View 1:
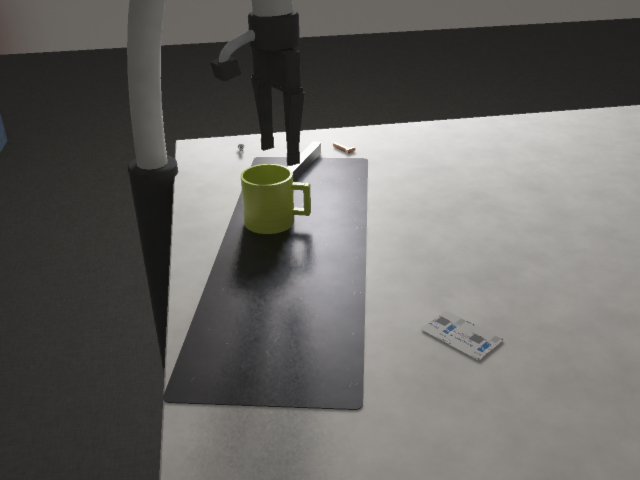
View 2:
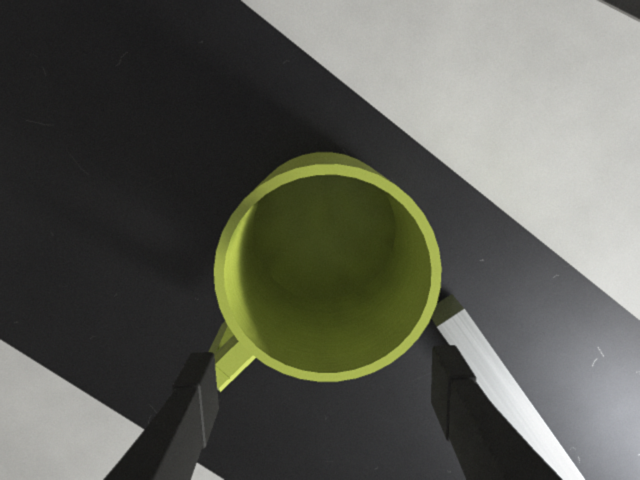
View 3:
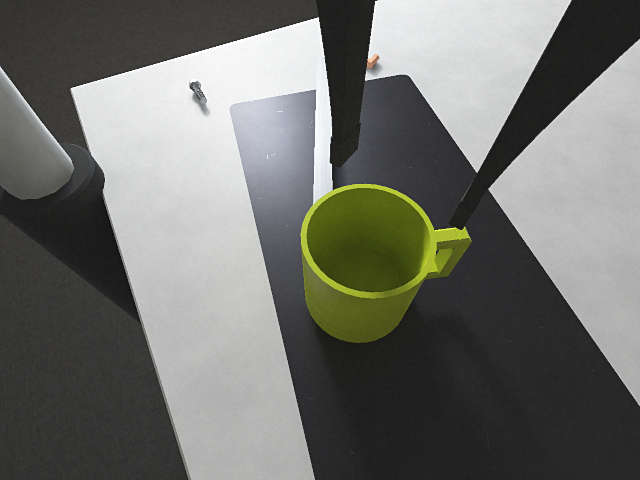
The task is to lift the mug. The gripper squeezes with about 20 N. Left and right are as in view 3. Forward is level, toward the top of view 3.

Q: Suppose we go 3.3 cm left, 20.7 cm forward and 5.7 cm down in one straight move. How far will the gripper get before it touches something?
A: All the way
